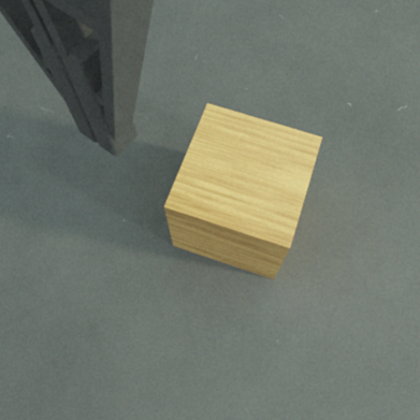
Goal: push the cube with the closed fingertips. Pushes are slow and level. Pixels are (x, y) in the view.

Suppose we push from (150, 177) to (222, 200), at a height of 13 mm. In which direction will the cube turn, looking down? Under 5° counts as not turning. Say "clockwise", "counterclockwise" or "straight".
straight
